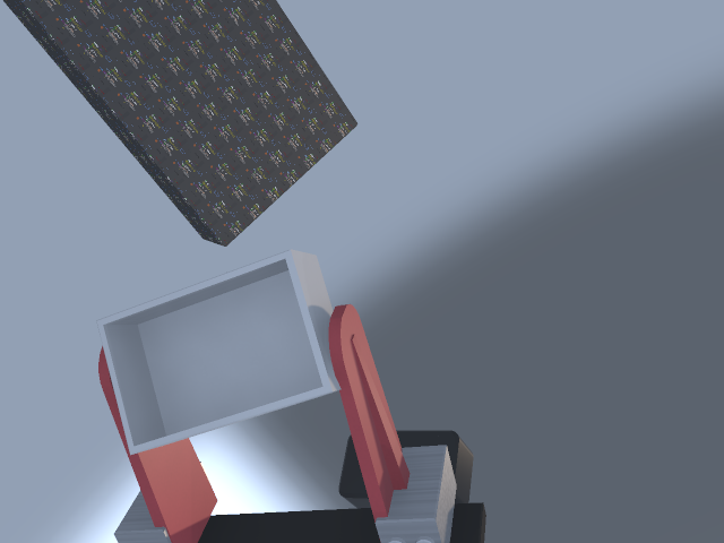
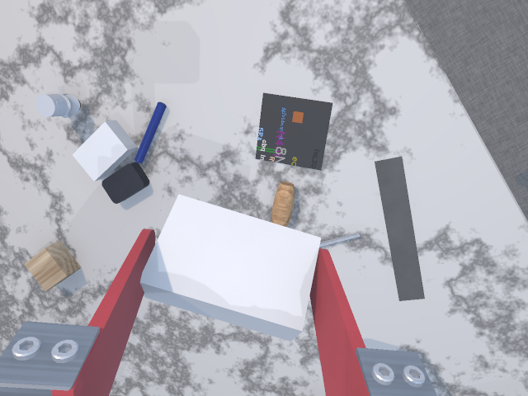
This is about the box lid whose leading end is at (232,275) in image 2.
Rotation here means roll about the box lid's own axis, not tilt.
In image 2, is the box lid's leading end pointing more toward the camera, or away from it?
away

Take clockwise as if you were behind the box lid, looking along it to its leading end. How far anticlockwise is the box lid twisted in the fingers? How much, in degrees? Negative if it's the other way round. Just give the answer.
-11.5
